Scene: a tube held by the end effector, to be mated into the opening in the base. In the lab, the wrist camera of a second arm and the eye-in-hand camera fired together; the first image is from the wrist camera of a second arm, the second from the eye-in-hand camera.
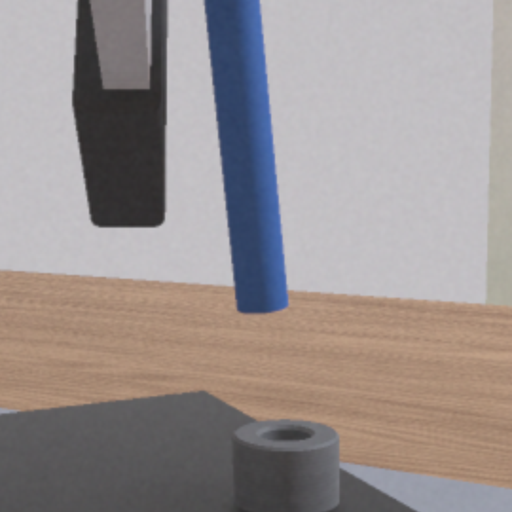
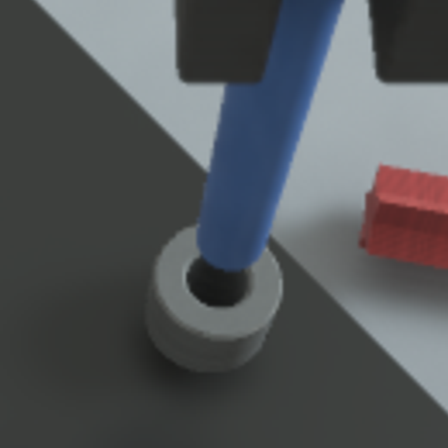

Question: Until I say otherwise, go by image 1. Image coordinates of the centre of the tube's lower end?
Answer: [262, 306]
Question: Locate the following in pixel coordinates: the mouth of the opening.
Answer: [285, 432]
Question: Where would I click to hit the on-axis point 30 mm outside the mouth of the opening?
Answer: [284, 205]
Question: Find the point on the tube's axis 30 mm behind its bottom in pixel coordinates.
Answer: [238, 65]
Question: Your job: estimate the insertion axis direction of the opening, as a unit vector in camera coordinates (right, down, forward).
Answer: [0.02, 0.99, 0.17]
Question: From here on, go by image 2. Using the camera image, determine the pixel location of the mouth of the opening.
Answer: [218, 278]
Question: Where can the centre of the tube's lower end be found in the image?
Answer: [230, 238]
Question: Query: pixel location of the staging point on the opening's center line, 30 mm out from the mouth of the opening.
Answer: [268, 123]
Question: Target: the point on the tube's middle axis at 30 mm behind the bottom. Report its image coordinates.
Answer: [270, 83]
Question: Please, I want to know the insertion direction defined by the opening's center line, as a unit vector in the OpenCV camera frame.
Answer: [-0.06, 0.52, 0.85]
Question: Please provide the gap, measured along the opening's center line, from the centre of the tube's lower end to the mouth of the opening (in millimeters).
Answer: 17.7 mm
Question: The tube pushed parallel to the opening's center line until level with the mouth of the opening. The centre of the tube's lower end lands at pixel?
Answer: [204, 318]
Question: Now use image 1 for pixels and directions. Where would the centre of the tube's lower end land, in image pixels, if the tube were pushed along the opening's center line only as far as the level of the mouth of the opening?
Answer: [263, 442]
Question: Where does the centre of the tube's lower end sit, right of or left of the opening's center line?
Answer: Left
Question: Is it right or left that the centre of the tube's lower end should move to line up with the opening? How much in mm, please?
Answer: Right, 2.9 mm
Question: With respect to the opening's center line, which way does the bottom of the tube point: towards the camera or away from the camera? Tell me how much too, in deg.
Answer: Away, 5°
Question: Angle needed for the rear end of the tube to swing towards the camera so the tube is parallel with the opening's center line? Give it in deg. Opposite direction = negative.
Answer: -5
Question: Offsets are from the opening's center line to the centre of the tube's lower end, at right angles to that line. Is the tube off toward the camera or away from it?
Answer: toward
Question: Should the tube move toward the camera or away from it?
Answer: away
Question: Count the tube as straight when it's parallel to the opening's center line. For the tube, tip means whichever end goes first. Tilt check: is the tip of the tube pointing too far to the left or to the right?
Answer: right
